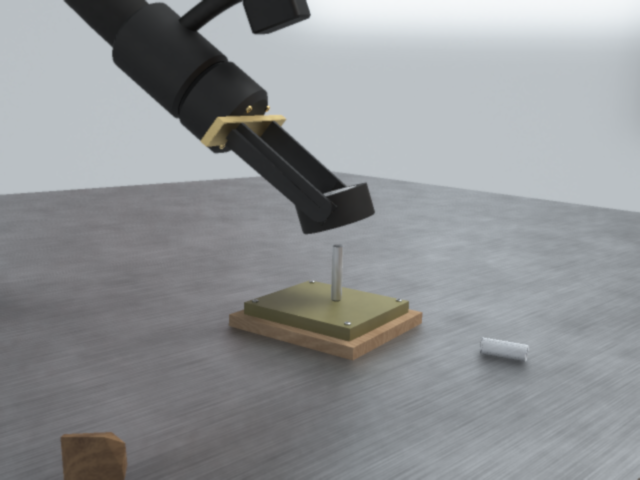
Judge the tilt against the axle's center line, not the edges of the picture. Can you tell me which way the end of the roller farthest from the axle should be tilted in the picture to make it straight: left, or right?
Right
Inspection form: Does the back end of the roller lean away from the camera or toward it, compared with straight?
The back end leans 4° away from the camera.
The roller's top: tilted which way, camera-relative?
Away from the camera.
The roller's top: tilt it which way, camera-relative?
Toward the camera.
